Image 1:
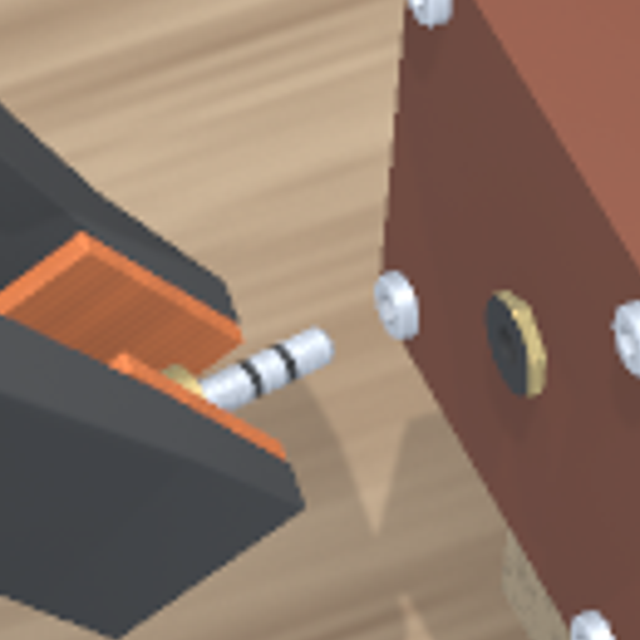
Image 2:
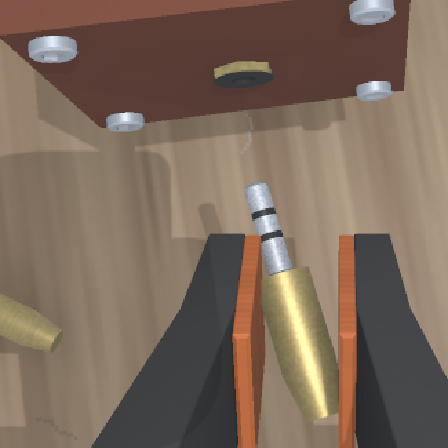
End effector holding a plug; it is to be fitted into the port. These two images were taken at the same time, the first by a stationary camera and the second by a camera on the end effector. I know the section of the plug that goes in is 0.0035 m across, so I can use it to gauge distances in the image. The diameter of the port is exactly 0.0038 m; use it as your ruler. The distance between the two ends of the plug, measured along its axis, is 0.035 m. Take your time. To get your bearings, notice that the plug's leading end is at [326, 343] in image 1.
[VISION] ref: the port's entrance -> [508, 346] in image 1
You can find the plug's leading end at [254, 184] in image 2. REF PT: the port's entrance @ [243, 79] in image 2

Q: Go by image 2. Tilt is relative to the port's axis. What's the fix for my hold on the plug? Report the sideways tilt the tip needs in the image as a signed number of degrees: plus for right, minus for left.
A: 9.8°
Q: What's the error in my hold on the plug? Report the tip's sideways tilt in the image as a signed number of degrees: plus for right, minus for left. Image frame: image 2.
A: -9.8°
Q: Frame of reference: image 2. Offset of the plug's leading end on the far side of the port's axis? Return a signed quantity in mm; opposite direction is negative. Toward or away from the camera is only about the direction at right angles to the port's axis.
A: -9.3
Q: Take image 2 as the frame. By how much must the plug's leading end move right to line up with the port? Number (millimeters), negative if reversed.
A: 0.1
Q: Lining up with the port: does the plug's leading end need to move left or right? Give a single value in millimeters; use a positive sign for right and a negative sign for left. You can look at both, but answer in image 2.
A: 0.1
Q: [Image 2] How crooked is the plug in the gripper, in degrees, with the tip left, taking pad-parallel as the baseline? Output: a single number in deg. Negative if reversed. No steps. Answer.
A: 17.1
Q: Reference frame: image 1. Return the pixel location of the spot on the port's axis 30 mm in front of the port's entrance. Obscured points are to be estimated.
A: [199, 441]
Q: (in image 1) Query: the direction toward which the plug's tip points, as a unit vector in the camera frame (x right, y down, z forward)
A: [0.85, -0.42, 0.31]
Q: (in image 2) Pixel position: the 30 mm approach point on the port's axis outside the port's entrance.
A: [265, 268]
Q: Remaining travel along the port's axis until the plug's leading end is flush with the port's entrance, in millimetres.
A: 18.6 mm
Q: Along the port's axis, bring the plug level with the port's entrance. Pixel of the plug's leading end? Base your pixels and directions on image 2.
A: [240, 62]
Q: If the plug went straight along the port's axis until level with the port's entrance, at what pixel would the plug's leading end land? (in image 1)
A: [519, 283]
